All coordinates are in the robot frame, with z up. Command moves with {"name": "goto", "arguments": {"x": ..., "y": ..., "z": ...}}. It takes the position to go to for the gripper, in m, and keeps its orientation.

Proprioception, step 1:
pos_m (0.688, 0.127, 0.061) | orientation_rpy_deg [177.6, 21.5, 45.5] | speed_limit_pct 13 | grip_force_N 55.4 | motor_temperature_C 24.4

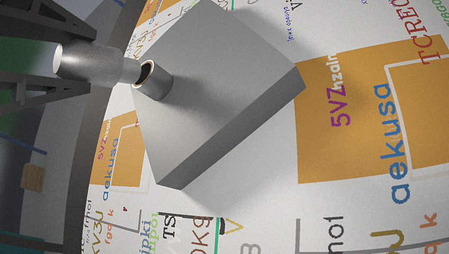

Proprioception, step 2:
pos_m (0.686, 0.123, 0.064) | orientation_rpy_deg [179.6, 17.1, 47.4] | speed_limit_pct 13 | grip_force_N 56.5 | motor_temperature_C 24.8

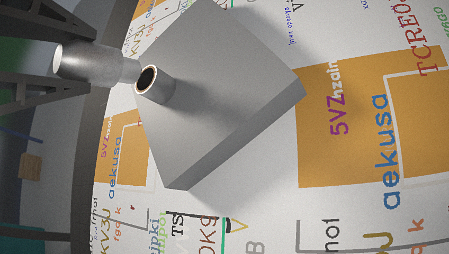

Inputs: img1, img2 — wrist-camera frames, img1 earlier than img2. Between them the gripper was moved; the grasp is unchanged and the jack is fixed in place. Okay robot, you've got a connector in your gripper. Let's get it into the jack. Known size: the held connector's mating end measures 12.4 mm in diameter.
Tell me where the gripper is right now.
(0.686, 0.123, 0.064)
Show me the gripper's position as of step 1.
(0.688, 0.127, 0.061)
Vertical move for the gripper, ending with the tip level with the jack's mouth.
{"name": "goto", "arguments": {"x": 0.686, "y": 0.123, "z": 0.058}}
